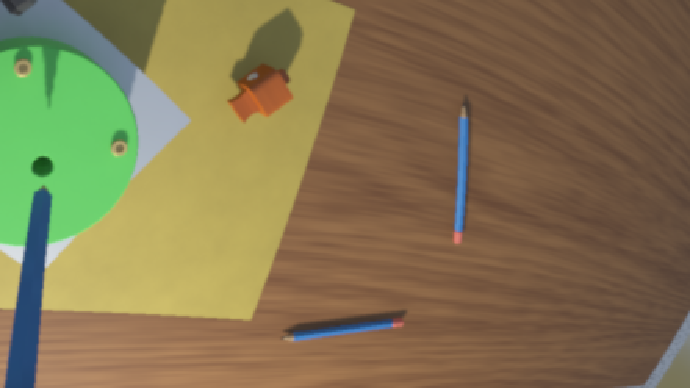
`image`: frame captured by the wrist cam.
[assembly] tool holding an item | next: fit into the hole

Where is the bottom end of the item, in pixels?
(44, 185)
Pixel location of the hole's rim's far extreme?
(45, 175)
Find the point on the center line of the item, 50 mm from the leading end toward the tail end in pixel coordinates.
(34, 258)
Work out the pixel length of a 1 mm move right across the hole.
2.7
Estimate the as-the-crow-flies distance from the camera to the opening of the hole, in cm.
21.4 cm
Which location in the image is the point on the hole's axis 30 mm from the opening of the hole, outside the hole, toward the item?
(51, 196)
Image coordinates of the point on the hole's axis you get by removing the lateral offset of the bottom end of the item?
(45, 177)
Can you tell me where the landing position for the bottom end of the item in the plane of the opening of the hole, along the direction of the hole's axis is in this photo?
(40, 174)
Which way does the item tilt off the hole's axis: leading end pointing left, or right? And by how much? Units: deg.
right, 9°
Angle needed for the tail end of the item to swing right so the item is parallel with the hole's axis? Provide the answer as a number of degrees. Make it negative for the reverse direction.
+9
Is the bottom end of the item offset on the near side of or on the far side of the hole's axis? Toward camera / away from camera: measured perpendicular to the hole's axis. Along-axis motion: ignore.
far side
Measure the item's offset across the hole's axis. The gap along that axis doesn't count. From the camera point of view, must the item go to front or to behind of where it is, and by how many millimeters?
To front, 2.9 mm
